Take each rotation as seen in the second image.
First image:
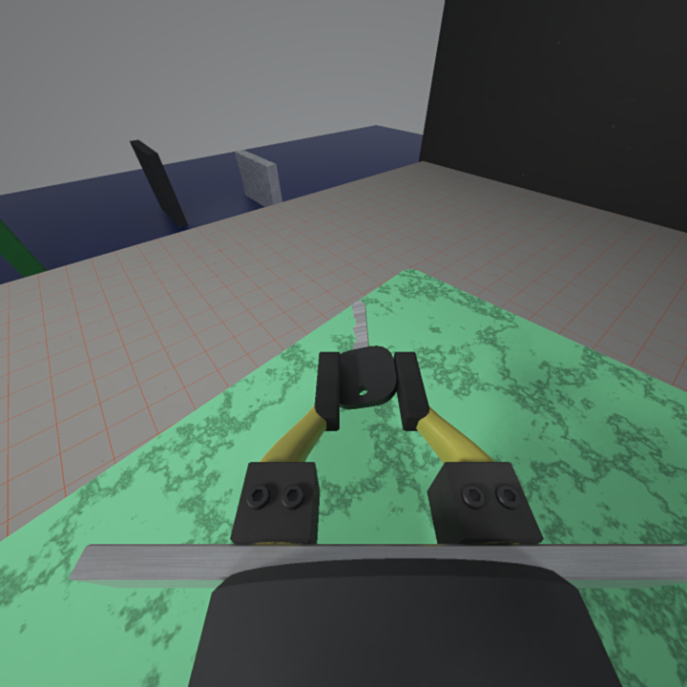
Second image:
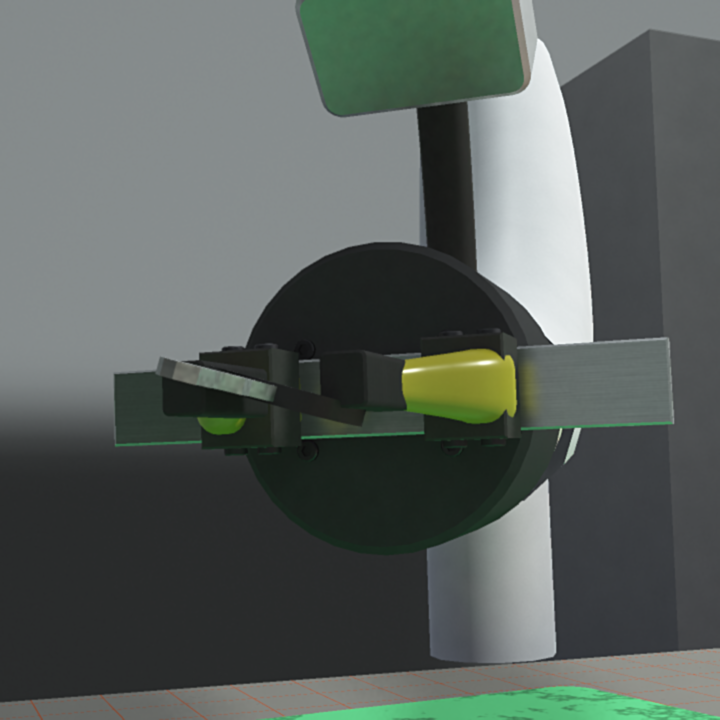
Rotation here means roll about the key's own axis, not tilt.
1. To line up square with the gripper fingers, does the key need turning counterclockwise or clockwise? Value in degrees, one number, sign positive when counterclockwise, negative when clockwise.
17.0
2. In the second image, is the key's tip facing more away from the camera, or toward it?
toward
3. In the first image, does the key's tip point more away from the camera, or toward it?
away
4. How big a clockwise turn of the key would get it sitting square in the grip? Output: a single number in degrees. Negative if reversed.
-17.0
